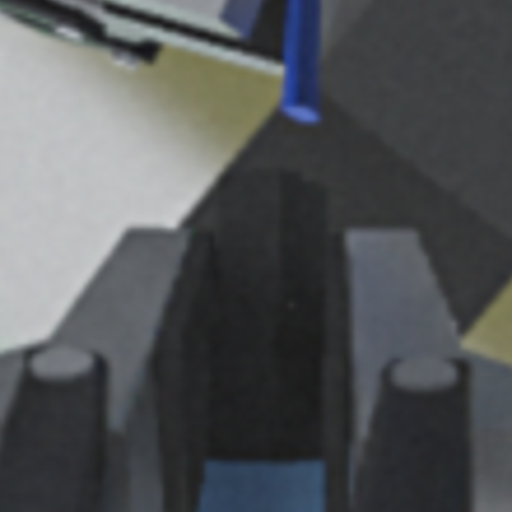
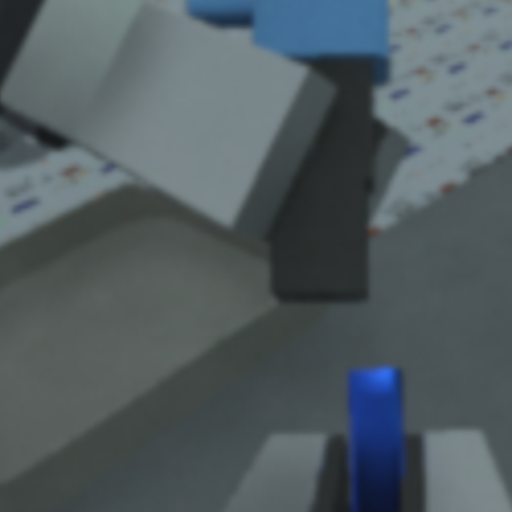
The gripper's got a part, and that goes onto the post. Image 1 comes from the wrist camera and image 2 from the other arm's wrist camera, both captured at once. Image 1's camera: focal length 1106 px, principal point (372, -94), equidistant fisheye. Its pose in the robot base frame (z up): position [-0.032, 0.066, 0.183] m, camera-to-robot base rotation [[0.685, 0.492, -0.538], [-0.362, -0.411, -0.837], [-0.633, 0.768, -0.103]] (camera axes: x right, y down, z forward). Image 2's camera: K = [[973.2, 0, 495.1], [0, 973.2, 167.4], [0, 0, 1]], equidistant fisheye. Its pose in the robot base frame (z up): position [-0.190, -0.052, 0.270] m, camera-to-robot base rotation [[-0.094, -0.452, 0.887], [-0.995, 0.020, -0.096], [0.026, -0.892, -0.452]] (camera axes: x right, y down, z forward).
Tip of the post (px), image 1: (301, 113)
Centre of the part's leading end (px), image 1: (274, 179)
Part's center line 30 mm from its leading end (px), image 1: (270, 453)
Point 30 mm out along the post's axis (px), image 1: (298, 370)
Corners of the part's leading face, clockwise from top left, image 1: (215, 170), (282, 165), (329, 187), (266, 192)
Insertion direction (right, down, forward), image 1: [-0.01, -0.90, 0.44]
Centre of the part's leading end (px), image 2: (321, 298)
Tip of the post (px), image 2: (375, 370)
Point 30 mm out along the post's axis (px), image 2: (371, 141)
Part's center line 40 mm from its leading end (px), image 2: (323, 9)
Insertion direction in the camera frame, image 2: [0.05, 0.96, -0.28]
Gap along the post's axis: 9 mm
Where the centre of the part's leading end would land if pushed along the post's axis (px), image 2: (322, 371)
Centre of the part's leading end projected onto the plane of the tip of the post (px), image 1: (275, 98)
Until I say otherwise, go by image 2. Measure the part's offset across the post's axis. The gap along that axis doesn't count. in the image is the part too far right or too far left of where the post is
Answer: too far left
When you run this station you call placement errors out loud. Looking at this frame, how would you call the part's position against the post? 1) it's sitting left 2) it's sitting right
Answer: 1
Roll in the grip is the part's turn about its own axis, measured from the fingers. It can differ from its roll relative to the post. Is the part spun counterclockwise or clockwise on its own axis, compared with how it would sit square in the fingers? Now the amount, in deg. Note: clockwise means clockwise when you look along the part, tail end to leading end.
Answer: Counterclockwise, 24 deg
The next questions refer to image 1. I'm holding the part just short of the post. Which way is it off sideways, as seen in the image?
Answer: Left.
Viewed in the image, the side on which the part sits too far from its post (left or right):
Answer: Left
